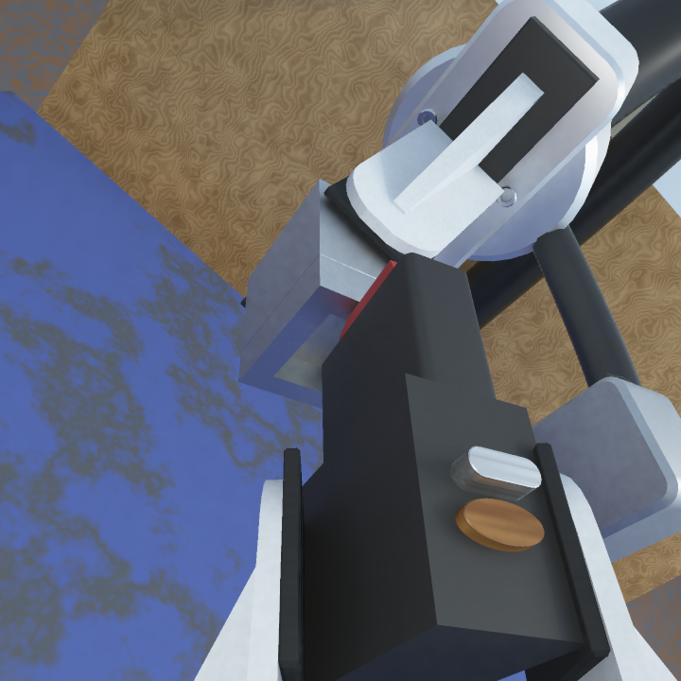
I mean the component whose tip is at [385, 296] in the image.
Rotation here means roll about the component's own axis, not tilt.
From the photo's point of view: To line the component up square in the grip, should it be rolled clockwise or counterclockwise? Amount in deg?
counterclockwise, 25°
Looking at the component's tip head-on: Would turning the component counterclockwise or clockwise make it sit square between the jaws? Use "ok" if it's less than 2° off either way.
clockwise
